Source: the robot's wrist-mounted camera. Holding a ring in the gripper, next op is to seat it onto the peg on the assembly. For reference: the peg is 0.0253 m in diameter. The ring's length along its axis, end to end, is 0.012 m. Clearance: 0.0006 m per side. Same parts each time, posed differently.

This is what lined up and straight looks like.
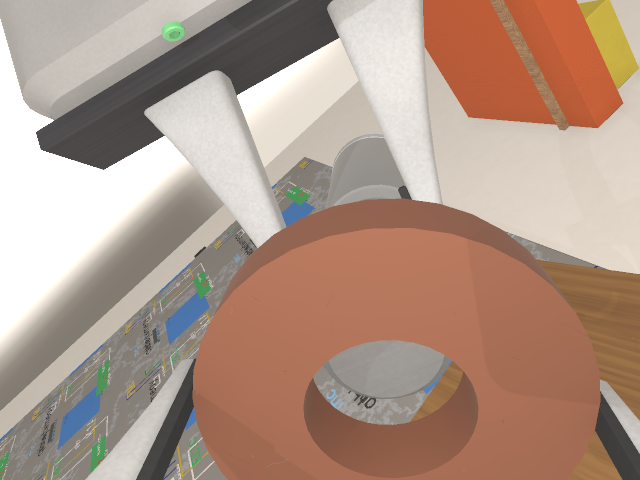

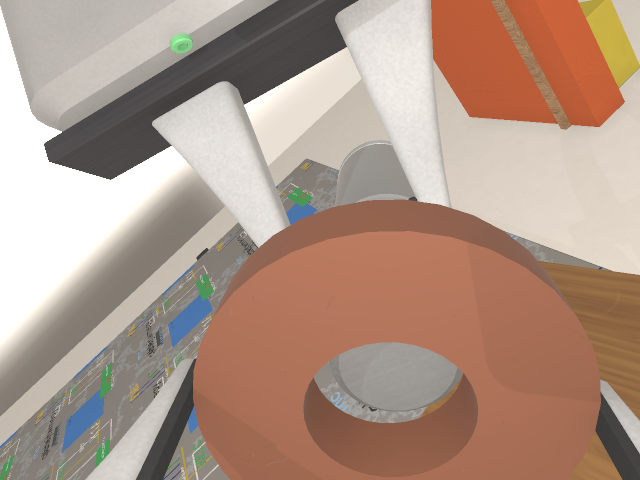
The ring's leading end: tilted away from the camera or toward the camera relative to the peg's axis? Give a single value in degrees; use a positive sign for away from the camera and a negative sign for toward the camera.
-1

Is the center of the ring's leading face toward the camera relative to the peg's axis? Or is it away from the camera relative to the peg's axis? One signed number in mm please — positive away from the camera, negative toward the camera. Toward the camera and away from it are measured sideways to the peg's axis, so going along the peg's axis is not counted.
-2.4
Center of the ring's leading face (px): (386, 364)
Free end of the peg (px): (397, 363)
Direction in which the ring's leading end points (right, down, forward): [0.08, -0.41, 0.91]
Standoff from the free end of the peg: 3.3 mm

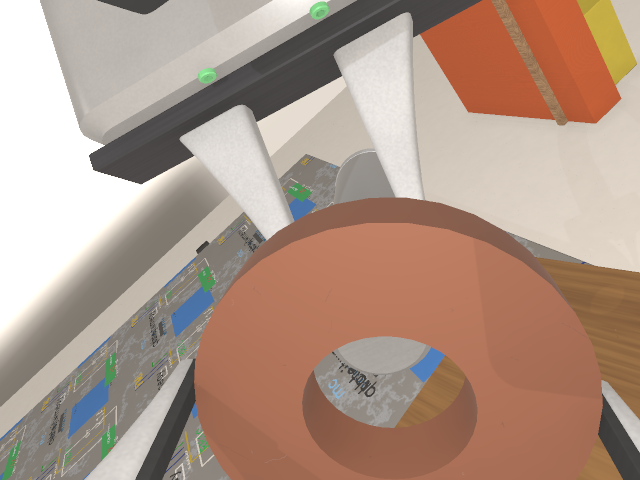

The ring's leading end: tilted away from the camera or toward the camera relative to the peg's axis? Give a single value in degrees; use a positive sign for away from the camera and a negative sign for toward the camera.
3

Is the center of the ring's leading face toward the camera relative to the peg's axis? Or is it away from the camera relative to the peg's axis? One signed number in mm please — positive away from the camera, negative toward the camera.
-12.3
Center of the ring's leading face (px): (388, 366)
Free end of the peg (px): (380, 336)
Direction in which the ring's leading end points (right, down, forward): [0.13, -0.36, 0.93]
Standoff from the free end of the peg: 27.3 mm

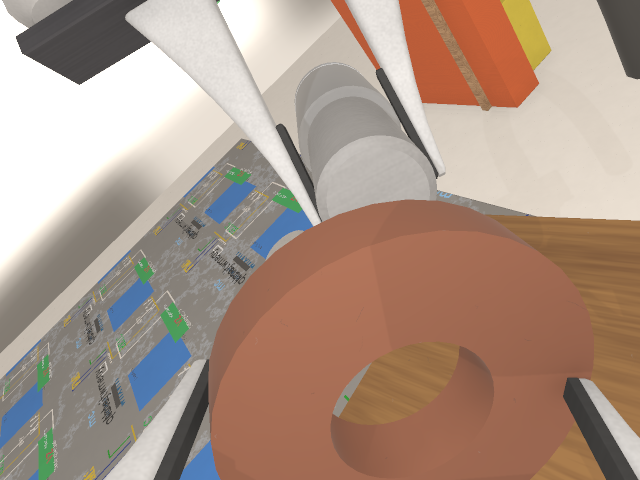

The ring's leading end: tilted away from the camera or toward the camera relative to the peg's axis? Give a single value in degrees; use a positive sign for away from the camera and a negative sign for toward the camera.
-4

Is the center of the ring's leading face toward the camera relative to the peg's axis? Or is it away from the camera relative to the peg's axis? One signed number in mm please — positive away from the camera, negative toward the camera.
18.8
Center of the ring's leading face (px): (388, 365)
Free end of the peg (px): (378, 198)
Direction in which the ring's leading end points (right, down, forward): [-0.22, -0.41, 0.89]
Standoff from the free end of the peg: 27.3 mm

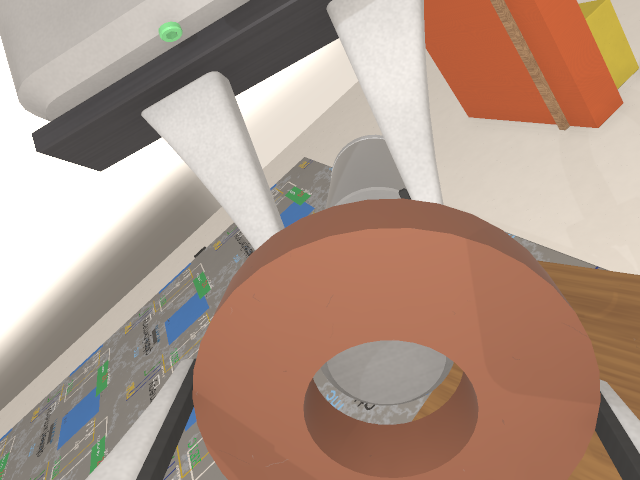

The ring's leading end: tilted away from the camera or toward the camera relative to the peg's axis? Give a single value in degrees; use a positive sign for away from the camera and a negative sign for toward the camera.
0

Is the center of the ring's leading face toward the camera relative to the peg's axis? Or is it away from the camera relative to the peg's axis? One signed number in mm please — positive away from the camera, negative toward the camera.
0.0
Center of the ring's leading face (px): (386, 365)
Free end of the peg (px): (385, 356)
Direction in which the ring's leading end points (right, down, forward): [0.07, -0.39, 0.92]
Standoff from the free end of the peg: 2.5 mm

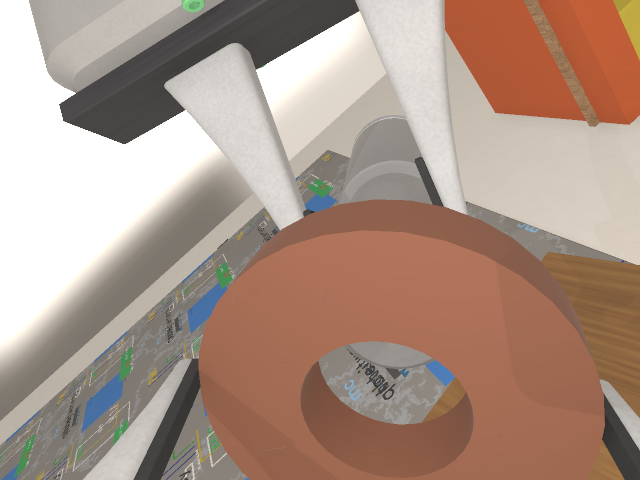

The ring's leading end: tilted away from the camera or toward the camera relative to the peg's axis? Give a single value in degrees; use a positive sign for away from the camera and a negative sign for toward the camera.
-1

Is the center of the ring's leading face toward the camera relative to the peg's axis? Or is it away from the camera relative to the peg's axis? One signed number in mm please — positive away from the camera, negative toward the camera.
5.4
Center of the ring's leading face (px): (392, 364)
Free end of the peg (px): (397, 318)
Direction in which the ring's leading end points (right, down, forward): [0.23, -0.41, 0.88]
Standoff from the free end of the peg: 6.5 mm

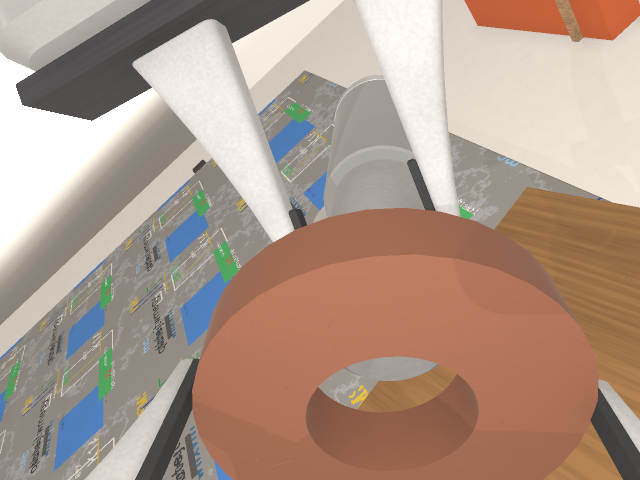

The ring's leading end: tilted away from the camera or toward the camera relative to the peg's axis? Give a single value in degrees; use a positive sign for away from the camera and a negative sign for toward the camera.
0

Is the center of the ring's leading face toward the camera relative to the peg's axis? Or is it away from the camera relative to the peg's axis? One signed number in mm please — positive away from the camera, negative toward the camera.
1.8
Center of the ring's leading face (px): (384, 361)
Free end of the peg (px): (388, 338)
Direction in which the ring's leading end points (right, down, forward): [0.01, -0.54, 0.84]
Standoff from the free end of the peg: 3.7 mm

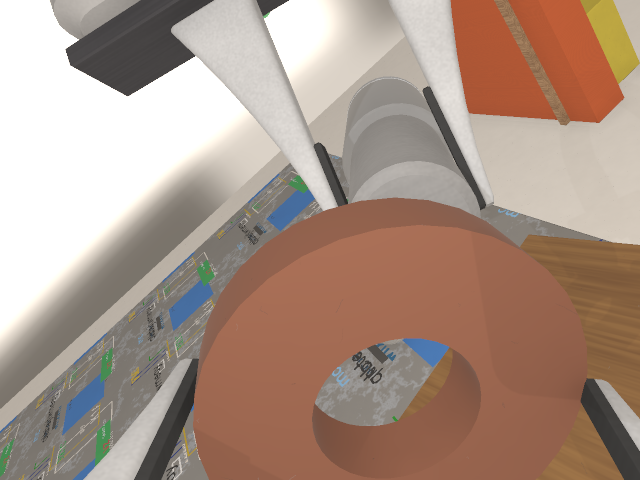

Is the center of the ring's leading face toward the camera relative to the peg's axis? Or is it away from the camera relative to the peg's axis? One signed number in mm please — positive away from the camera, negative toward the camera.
17.6
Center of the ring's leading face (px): (379, 365)
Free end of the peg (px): (414, 229)
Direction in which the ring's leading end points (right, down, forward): [-0.14, -0.38, 0.92]
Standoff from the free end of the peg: 16.5 mm
